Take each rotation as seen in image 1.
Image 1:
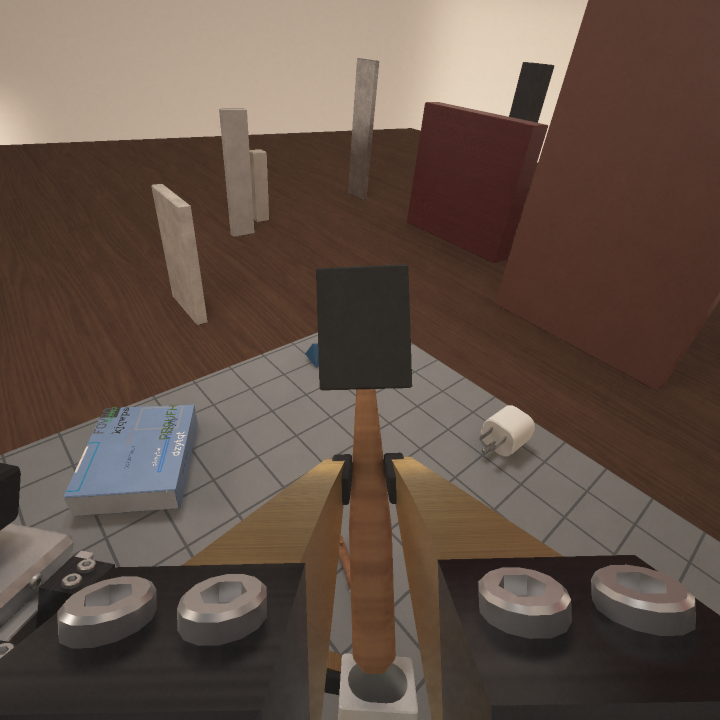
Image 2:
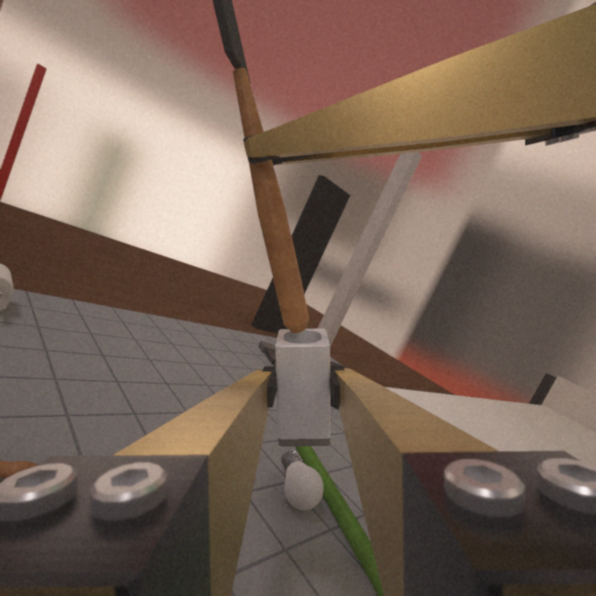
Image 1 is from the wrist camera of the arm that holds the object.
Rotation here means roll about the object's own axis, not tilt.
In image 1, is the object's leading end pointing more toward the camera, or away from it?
Away
